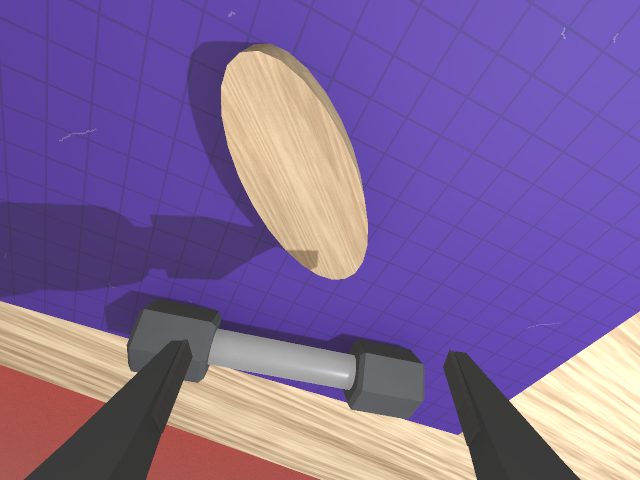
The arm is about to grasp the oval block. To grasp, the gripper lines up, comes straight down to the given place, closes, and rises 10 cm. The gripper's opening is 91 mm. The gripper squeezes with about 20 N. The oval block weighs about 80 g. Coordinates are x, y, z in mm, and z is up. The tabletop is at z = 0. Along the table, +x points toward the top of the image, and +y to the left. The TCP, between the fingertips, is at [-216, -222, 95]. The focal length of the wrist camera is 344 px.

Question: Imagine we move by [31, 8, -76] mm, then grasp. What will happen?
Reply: It's held firmly, and lifts cleanly.
